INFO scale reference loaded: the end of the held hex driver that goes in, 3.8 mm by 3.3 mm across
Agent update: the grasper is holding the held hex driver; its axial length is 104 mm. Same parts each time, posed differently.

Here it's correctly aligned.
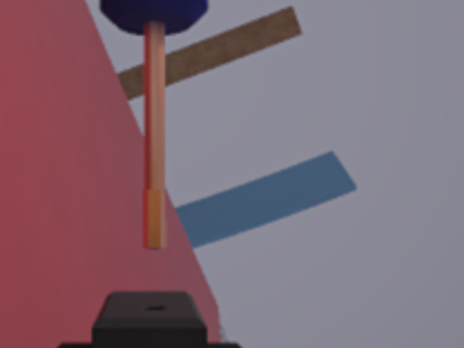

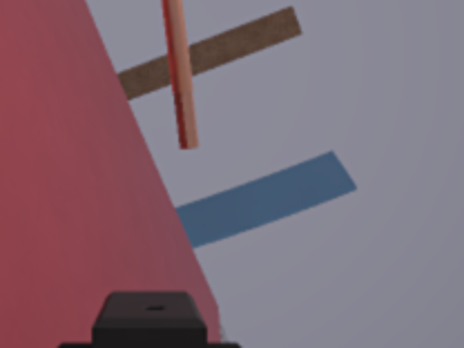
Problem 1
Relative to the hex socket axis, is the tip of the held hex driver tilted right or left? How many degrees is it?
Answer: Right, 6.3 deg
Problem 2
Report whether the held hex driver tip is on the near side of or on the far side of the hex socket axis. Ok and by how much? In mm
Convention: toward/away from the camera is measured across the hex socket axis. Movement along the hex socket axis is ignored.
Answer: Far side, 3.7 mm
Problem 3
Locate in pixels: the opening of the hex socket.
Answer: (154, 307)
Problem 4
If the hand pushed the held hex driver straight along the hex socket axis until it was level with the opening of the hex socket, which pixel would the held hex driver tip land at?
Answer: (190, 303)

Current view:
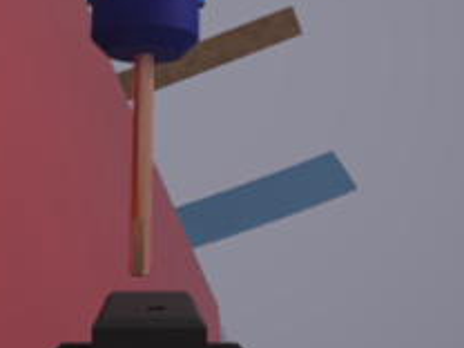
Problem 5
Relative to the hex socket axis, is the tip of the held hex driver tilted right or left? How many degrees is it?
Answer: Left, 1.2 deg
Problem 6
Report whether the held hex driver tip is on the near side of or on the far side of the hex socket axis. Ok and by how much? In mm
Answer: Far side, 3.9 mm
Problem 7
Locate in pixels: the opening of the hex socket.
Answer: (154, 307)
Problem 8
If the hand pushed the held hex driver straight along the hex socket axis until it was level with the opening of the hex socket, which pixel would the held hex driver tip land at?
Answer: (139, 303)

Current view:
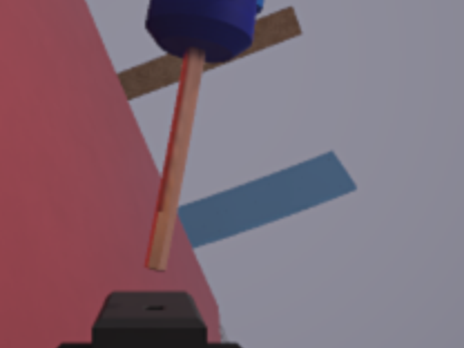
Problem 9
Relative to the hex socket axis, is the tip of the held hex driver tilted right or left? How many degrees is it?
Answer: Left, 10.9 deg
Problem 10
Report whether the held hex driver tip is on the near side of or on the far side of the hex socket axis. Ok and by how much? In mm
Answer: Far side, 1.3 mm
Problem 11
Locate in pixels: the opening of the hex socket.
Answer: (154, 307)
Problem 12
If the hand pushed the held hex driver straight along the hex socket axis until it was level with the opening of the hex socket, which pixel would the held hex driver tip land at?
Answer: (154, 306)

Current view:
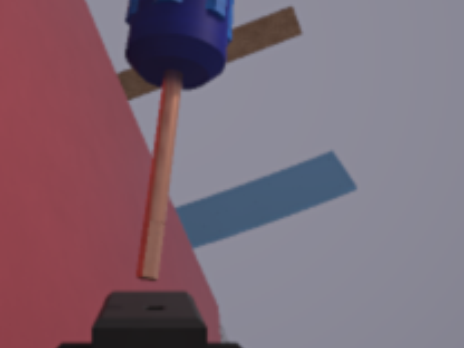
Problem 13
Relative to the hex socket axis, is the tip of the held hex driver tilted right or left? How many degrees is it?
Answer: Left, 7.4 deg
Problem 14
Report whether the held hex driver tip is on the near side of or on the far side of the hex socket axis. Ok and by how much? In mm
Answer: Near side, 0.1 mm
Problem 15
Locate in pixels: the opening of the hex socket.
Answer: (154, 307)
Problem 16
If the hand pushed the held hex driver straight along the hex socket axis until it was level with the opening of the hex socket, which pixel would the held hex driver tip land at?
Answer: (146, 307)

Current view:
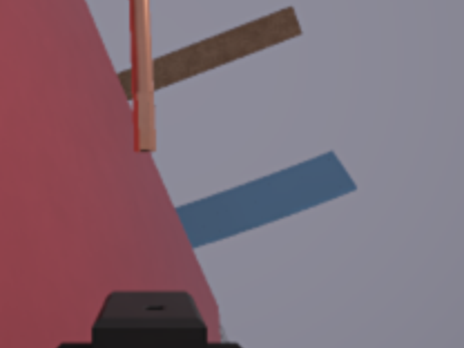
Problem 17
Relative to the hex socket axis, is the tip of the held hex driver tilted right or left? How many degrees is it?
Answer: Right, 2.5 deg
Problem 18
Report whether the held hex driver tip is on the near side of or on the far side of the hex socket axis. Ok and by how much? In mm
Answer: Near side, 0.9 mm
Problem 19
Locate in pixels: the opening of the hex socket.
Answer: (154, 307)
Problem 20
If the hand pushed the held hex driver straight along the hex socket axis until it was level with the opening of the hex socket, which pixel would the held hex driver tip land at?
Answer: (145, 308)

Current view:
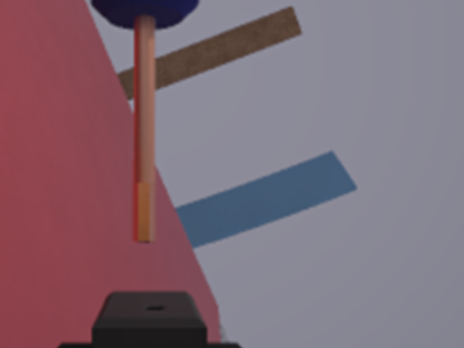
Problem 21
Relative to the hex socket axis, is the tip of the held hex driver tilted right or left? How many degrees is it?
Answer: 0.0 deg
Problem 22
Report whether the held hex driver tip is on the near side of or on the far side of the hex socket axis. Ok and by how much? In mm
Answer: Near side, 0.1 mm
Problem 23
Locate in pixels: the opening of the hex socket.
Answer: (154, 307)
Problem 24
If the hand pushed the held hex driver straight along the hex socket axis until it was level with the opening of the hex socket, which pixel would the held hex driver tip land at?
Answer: (144, 307)

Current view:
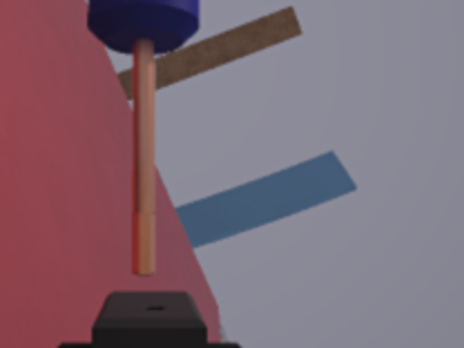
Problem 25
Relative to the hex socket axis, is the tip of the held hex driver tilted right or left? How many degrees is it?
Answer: Right, 0.2 deg
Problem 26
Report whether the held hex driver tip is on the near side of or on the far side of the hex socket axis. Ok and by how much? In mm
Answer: Near side, 4.0 mm
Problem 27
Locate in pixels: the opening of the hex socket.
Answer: (154, 307)
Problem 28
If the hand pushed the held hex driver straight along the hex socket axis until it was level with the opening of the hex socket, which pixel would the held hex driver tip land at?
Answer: (143, 312)
